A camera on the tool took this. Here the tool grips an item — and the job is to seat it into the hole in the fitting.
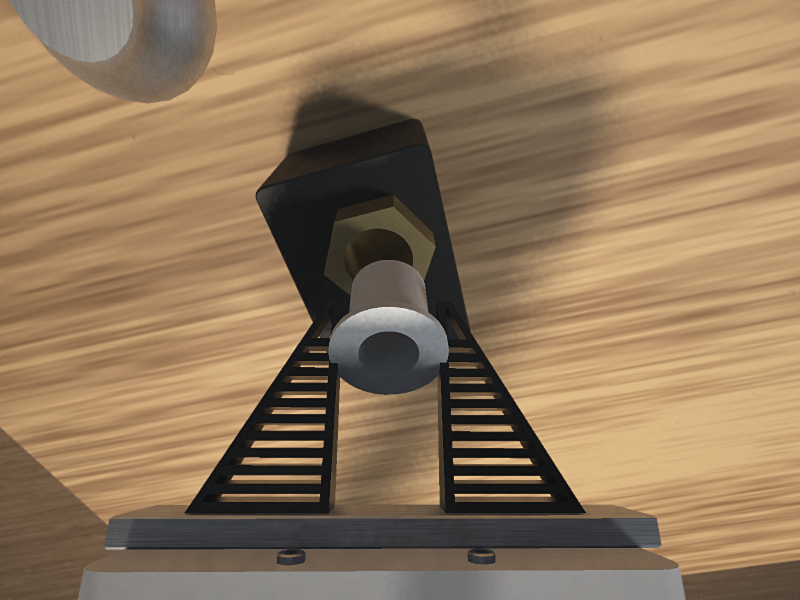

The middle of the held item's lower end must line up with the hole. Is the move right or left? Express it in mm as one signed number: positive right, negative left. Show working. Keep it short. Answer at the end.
Leading end at (388, 291), hole at (378, 260)
Gap along the axis ≈ 15.8 mm
Pushed straight in, it lands at (389, 265)
Its miss has a component of 10.5 px right
Scale that way ≈ 3.15 px/mm
Offset = 10.5 / 3.15 = 3.3 mm
Final answer: -3.3

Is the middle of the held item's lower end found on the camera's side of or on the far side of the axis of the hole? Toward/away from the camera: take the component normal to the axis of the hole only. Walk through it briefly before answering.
Leading end at (388, 291), hole at (378, 260)
Gap along the axis ≈ 15.8 mm
Pushed straight in, it lands at (389, 265)
Its miss has a component of 4.5 px away from the camera
Scale that way ≈ 2.81 px/mm
Offset = 4.5 / 2.81 = 1.6 mm
Final answer: Far side

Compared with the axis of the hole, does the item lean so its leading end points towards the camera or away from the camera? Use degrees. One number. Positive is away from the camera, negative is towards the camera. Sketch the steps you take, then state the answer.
If it were straight, the item would be seen about 31° from end-on
It's seen about 35° from end-on
Its tail end leans 35 - 31 = 4° away from the camera, so its leading end points towards the camera
Final answer: -4

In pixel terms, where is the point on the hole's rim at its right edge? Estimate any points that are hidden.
(413, 262)

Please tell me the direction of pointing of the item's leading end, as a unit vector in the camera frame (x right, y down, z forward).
[-0.02, -0.59, 0.80]

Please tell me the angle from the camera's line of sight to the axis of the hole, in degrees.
27 deg

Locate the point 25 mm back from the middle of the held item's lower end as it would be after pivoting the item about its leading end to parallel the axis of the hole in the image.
(387, 345)
